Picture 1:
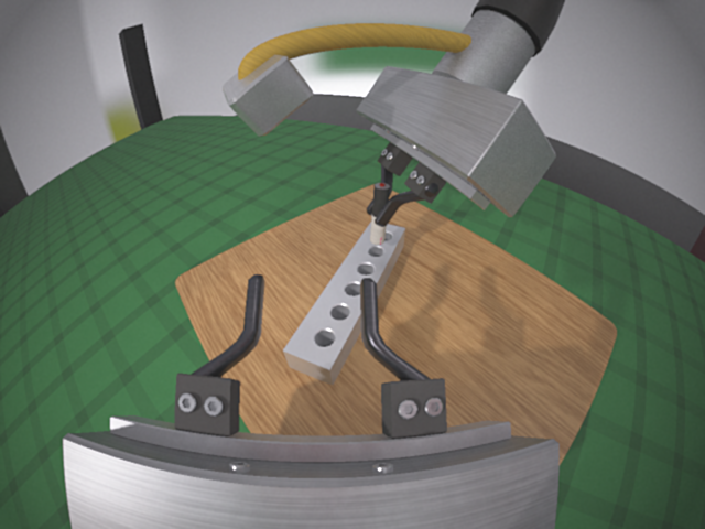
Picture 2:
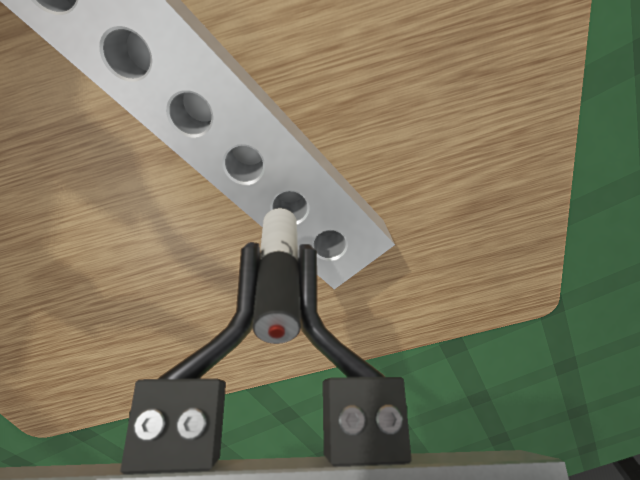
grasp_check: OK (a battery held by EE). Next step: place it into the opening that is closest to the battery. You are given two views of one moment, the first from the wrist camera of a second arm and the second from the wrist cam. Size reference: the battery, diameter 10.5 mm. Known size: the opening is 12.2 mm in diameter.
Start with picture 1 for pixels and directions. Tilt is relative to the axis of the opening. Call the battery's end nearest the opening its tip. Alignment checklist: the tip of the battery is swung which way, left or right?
left
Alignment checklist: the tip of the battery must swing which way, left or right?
right
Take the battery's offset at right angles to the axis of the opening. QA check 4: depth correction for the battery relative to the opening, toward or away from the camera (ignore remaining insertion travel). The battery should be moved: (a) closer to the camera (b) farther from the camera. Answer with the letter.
b
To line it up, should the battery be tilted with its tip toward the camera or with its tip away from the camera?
Tilt it 2° with its tip away from the camera.
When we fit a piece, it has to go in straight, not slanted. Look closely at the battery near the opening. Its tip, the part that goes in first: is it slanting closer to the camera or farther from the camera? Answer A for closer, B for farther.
A
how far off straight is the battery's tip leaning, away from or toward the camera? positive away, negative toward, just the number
-2°
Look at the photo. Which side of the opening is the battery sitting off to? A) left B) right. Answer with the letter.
B
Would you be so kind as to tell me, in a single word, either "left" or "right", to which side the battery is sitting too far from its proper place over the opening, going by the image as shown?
right
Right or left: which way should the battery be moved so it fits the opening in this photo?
left
